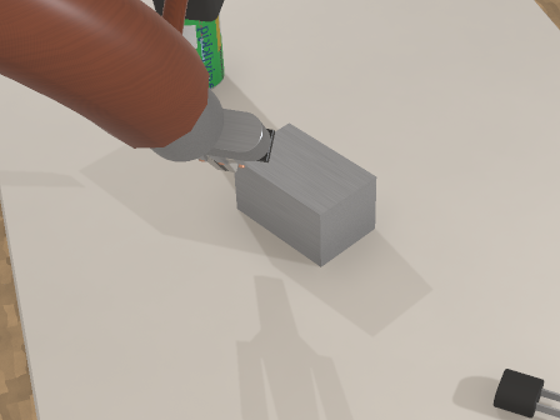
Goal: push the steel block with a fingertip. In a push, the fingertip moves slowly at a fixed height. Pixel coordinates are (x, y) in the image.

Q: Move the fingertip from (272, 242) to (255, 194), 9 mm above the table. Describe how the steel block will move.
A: It slides, and turns clockwise by about 20° (seen from above).
